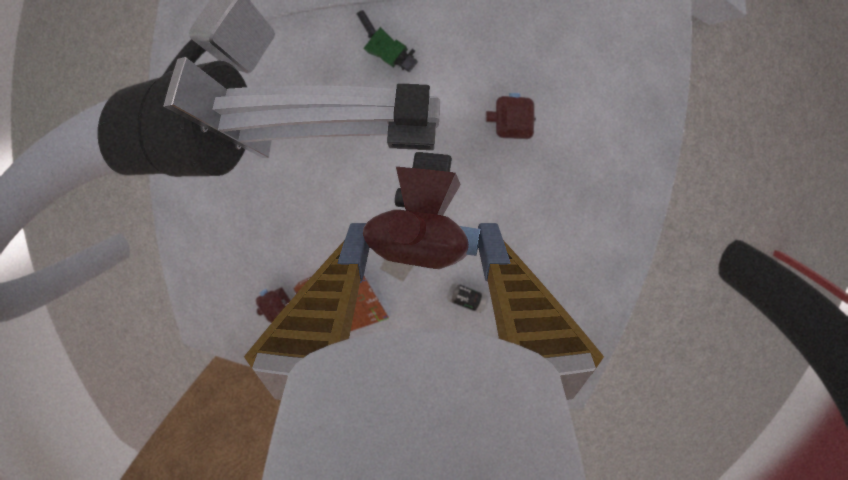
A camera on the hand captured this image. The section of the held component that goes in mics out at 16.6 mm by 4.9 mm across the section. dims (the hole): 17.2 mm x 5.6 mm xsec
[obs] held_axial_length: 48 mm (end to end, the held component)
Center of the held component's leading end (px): (433, 154)
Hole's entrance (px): (410, 146)
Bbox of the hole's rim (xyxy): [391, 144, 429, 149]
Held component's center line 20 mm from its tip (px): (426, 199)
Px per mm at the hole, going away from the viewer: 0.6
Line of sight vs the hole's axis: 73°
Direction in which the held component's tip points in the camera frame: [0.15, -0.99, 0.01]
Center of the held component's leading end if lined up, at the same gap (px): (410, 155)
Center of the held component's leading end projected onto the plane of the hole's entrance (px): (434, 145)

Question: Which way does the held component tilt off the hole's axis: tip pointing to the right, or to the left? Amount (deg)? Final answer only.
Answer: Right, 5°

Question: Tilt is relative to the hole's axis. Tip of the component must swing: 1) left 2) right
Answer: 1

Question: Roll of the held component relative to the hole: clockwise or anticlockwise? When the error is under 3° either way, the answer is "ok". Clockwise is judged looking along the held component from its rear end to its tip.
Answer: Anticlockwise

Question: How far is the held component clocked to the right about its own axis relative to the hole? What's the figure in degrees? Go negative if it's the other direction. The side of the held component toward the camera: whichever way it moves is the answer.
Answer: -12

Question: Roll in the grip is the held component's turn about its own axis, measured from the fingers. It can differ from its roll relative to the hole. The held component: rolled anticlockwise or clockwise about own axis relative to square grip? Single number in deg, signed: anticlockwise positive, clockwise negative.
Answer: 12

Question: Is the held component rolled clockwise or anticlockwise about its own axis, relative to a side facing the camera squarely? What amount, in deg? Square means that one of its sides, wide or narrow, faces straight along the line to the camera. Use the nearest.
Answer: Anticlockwise, 12°

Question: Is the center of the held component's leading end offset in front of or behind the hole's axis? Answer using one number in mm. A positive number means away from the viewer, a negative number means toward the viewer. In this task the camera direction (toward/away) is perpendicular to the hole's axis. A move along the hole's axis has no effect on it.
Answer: -4.6

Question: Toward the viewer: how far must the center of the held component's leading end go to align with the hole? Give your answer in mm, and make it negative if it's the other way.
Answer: -4.6
